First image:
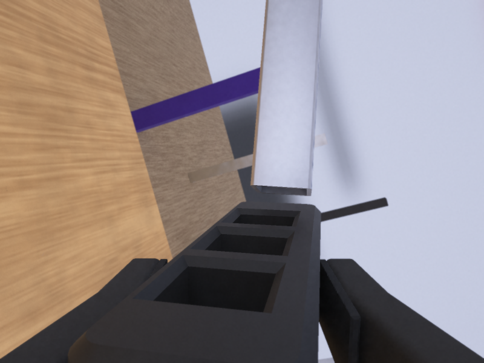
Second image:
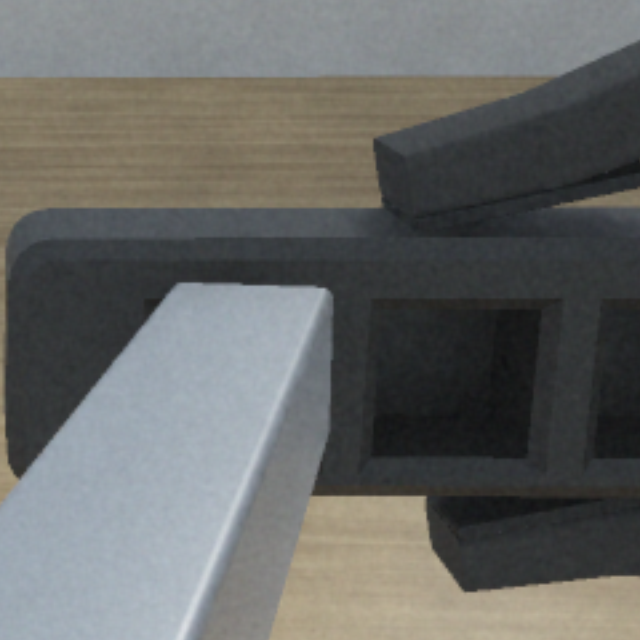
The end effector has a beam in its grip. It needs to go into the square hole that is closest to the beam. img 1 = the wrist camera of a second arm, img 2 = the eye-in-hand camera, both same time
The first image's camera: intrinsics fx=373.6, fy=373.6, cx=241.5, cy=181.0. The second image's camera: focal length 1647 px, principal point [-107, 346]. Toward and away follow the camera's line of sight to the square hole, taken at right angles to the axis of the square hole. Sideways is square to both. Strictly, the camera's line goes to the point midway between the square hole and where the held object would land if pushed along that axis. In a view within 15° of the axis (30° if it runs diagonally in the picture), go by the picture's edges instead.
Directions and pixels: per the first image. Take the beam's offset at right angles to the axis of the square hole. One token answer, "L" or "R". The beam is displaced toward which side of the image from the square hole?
R
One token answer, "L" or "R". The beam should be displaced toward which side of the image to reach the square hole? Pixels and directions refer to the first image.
L
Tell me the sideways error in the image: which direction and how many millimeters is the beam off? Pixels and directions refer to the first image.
Right, 6 mm
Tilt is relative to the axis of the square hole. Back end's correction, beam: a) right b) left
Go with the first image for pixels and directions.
b
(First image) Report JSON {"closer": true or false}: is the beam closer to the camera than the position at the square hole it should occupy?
{"closer": true}
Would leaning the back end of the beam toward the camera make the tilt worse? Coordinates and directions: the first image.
No
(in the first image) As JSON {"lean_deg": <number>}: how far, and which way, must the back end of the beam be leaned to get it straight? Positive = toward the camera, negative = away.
{"lean_deg": 16}
